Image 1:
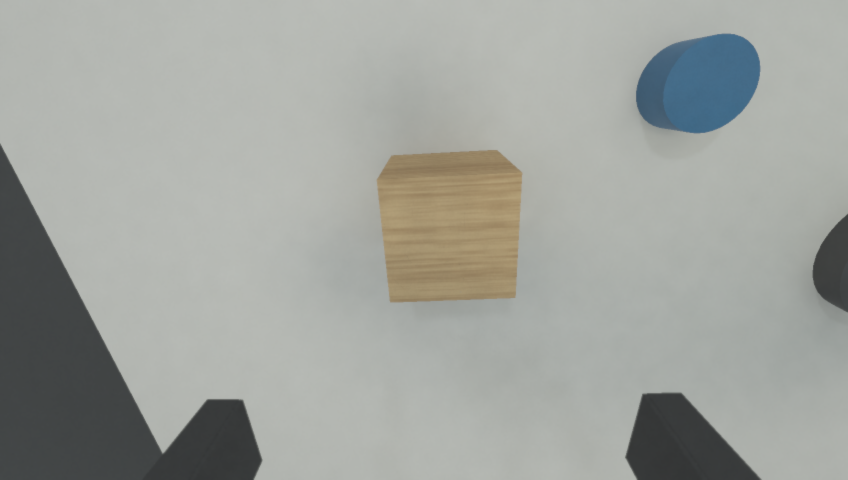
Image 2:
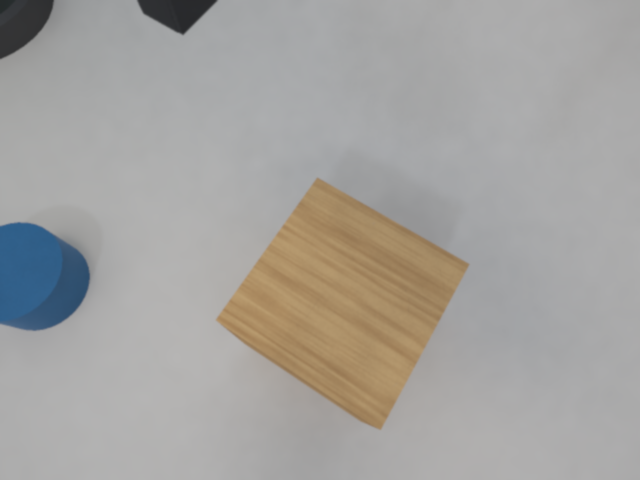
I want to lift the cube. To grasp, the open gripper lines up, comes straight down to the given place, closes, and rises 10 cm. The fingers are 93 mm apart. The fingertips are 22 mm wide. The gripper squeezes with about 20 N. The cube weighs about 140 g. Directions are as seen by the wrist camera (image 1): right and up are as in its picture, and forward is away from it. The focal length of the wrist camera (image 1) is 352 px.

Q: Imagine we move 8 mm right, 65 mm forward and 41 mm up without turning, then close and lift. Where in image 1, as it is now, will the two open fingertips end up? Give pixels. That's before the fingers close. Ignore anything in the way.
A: (343, 254) and (560, 248)

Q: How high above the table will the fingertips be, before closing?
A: 73 mm

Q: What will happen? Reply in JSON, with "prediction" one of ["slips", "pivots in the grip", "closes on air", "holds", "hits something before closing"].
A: {"prediction": "closes on air"}

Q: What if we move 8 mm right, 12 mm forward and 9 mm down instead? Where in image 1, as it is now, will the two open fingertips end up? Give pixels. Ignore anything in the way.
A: (302, 441) and (636, 437)

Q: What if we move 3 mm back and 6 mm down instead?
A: (248, 463) and (639, 460)

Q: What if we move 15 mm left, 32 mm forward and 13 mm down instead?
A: (254, 418) and (530, 415)

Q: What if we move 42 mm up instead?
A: (253, 260) and (632, 250)

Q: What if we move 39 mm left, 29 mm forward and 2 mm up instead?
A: (178, 378) and (460, 373)

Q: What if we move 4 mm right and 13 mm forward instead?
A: (289, 406) and (619, 401)

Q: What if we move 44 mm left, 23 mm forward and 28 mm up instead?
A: (150, 303) and (445, 296)
